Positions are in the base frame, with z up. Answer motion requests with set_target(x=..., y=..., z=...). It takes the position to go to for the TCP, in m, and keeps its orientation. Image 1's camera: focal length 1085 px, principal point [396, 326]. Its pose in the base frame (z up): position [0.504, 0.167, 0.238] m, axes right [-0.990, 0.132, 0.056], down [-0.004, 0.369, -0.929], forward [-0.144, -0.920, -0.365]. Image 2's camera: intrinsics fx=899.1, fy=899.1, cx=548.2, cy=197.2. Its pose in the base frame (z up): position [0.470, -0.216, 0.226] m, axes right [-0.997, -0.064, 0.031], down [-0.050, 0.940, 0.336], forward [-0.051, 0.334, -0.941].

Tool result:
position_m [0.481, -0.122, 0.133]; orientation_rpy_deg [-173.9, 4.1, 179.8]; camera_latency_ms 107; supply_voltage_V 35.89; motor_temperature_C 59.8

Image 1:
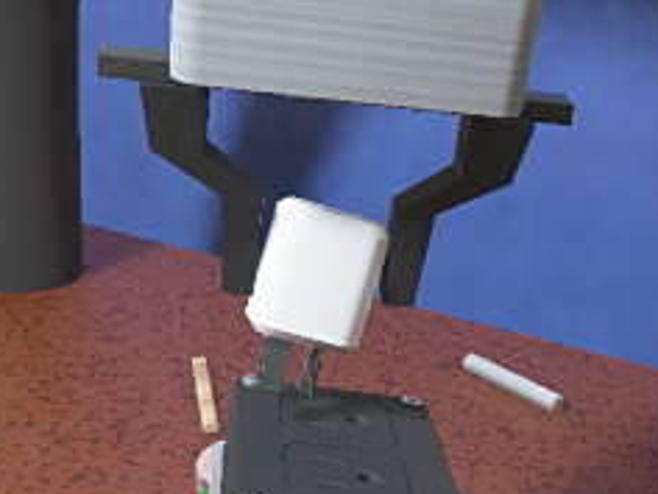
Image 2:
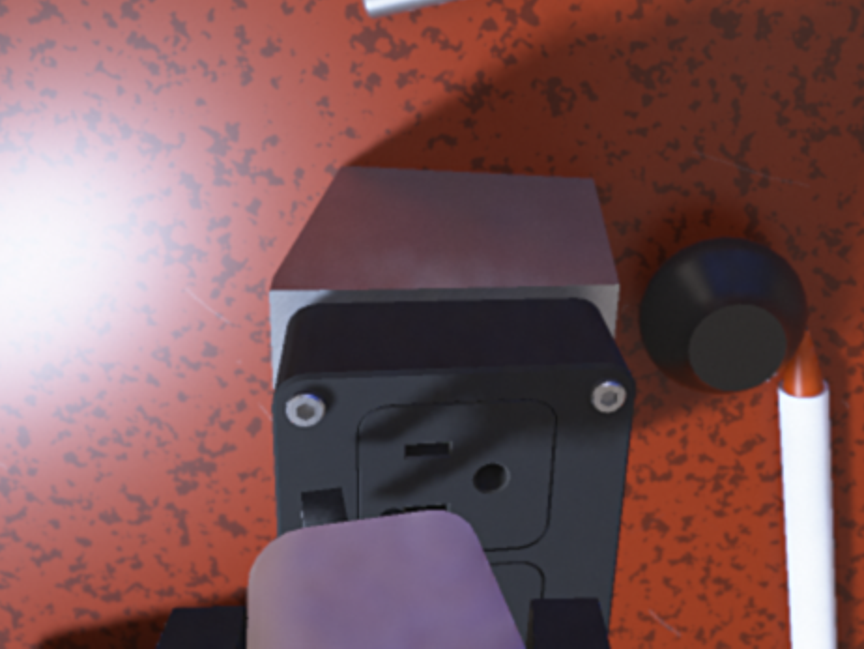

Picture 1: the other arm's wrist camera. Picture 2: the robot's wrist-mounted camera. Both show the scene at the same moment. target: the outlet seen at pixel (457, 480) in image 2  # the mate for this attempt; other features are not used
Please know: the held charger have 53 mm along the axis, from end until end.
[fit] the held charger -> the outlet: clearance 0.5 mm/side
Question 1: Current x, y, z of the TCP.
[0.481, -0.122, 0.133]
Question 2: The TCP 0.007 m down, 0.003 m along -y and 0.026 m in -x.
set_target(x=0.455, y=-0.125, z=0.126)
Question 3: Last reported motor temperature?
59.8 C
